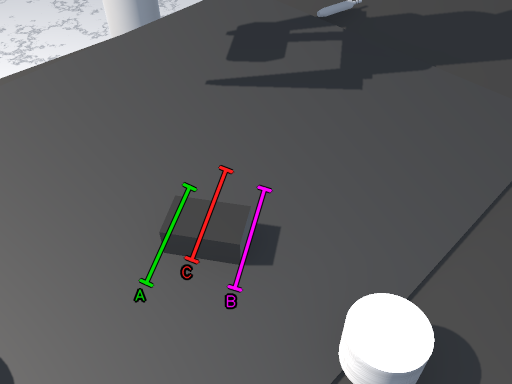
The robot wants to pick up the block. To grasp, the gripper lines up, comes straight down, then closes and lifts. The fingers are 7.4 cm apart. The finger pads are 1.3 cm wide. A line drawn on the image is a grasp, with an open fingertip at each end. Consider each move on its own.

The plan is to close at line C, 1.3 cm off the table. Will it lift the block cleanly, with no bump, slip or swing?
Yes.

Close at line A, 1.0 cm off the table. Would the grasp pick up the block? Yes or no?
Yes

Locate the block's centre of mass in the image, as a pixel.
(207, 229)
